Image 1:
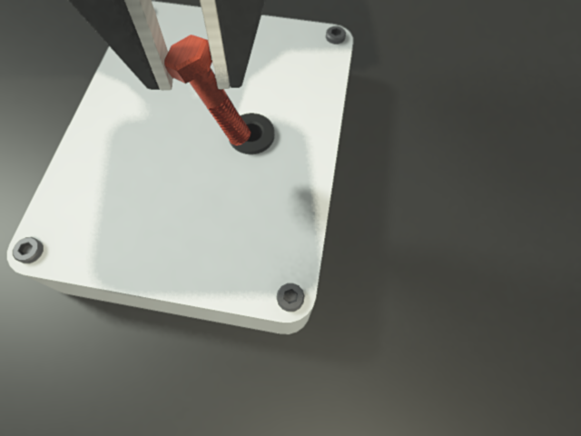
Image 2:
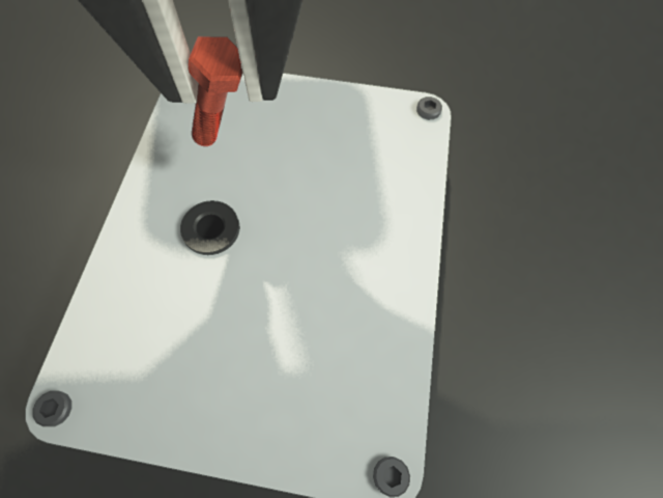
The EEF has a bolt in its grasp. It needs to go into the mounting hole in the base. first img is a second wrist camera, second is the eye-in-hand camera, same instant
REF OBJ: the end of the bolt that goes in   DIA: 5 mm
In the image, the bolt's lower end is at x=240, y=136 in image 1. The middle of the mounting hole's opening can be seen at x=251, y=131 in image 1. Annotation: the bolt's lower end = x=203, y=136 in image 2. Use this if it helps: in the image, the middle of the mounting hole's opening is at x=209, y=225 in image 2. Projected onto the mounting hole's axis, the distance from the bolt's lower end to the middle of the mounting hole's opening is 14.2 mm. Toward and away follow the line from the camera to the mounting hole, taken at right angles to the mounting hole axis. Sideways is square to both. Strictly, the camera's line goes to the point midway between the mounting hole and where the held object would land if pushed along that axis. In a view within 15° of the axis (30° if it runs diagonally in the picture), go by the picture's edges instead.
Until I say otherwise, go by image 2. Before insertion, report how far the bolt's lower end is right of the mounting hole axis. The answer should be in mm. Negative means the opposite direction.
6.1

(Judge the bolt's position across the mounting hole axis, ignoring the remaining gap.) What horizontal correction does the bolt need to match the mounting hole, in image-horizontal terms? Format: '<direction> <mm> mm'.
left 6.1 mm

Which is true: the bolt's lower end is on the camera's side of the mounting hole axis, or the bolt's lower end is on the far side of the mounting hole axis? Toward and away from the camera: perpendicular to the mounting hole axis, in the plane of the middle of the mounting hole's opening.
far side

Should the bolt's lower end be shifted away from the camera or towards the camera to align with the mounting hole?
towards

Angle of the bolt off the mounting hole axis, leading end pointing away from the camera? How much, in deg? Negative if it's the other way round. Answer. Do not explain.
14

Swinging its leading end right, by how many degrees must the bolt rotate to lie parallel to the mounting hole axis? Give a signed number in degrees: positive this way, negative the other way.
15

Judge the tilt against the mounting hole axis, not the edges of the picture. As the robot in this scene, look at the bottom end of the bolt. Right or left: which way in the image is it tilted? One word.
left

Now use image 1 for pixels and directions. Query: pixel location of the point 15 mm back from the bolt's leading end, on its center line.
x=206, y=84

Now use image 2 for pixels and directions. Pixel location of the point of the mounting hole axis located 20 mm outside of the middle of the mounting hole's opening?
x=182, y=171

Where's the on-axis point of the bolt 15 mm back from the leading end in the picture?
x=213, y=88

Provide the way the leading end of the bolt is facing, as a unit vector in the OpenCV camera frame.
[-0.34, 0.29, 0.89]

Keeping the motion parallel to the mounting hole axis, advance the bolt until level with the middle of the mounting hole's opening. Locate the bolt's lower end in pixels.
x=219, y=177

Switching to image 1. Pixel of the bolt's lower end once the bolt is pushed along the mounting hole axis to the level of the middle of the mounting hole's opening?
x=245, y=171
